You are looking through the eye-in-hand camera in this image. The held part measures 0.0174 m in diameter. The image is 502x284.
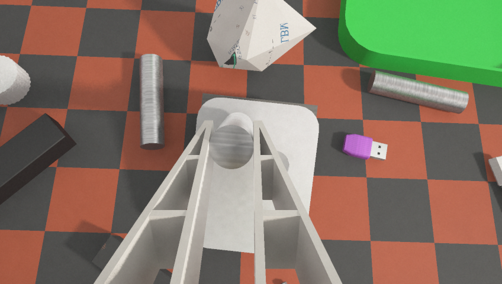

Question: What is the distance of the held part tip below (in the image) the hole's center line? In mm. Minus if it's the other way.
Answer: -24
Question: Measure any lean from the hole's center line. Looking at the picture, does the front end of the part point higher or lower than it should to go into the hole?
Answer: higher
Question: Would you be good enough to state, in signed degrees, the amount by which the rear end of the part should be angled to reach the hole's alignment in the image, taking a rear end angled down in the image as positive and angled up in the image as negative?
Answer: -4.0°
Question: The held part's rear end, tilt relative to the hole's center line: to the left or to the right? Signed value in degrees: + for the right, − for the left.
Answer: 0.7
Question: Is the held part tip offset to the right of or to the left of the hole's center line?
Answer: left
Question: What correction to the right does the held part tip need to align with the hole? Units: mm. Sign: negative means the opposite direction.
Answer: 22
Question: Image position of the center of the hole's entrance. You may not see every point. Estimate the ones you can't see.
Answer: [274, 165]
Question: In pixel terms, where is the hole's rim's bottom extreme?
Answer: [274, 180]
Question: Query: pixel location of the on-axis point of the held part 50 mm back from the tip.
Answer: [233, 139]
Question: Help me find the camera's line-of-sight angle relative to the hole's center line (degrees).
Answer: 8.7°
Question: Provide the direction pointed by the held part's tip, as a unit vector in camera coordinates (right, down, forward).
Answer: [0.00, -0.15, 0.99]
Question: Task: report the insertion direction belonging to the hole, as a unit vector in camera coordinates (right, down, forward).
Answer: [0.01, -0.08, 1.00]
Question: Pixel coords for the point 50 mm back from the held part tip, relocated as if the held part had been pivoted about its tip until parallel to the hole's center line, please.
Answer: [232, 131]
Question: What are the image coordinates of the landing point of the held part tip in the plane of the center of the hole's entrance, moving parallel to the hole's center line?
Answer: [238, 126]
